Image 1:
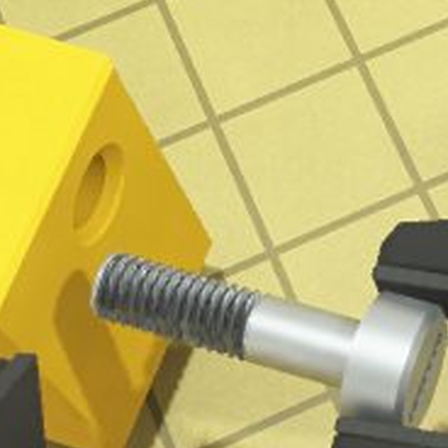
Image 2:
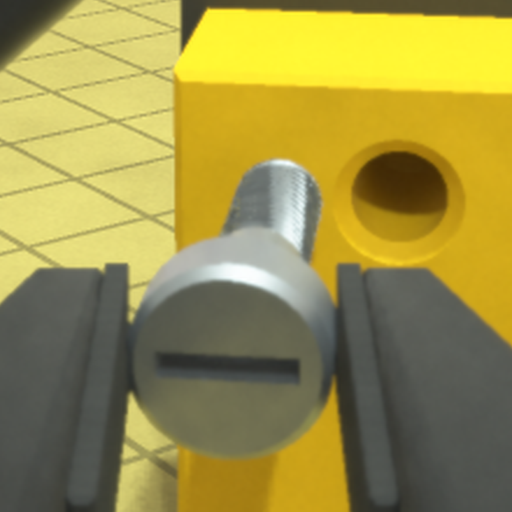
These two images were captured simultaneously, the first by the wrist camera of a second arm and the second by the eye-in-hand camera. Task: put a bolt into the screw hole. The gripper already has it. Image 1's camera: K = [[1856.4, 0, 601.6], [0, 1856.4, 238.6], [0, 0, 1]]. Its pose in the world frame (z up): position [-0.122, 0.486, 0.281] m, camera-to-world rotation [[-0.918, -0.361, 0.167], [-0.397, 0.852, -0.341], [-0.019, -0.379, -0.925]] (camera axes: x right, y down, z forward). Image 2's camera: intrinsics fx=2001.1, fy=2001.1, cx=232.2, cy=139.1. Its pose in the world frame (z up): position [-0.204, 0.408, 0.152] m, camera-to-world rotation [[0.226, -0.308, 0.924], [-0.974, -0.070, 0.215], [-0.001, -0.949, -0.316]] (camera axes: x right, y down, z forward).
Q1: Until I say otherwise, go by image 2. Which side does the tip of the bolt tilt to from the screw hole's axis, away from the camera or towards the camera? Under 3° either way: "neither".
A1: neither
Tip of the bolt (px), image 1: (107,284)
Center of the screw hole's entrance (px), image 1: (99,194)
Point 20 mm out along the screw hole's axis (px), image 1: (262,243)
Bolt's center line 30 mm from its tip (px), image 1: (362,357)
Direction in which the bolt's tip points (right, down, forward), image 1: [-0.95, -0.26, 0.15]
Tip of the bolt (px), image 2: (279,200)
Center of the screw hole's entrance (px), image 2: (398,203)
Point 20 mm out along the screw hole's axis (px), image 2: (385,286)
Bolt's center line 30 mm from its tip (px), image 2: (239,329)
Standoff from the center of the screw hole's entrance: 6 mm
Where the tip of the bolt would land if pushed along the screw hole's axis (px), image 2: (286,177)
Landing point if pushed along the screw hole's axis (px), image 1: (56,268)
